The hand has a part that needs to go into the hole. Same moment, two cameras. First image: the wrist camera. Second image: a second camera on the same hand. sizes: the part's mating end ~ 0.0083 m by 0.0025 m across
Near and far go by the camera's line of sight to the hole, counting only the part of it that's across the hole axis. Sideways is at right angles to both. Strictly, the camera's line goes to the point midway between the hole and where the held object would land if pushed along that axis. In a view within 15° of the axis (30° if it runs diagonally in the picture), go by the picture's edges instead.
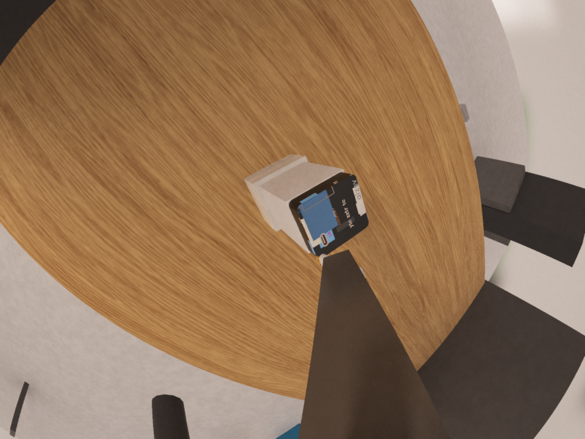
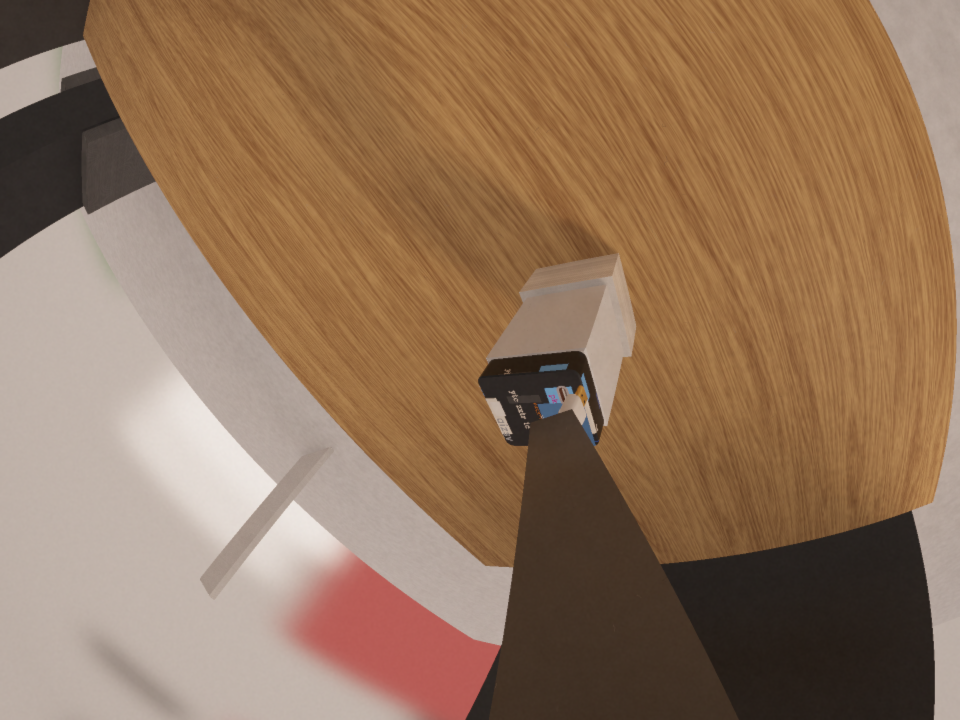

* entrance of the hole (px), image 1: (324, 239)
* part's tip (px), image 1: (318, 260)
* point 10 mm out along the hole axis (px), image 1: (331, 245)
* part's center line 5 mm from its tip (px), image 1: (322, 262)
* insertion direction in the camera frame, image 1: [-0.41, -0.29, 0.87]
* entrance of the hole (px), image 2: (564, 395)
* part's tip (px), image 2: (583, 392)
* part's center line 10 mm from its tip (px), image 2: (574, 411)
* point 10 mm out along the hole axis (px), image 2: (558, 410)
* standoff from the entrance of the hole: 7 mm
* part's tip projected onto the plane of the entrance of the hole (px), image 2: (586, 381)
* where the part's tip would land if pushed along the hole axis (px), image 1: (313, 256)

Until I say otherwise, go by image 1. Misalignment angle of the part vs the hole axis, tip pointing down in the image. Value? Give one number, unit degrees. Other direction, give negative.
12

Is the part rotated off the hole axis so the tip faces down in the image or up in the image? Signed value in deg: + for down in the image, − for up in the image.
12

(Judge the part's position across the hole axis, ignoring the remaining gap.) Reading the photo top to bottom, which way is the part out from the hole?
Toward the bottom

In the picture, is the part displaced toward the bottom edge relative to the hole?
Yes

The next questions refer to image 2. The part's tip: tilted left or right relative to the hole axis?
right
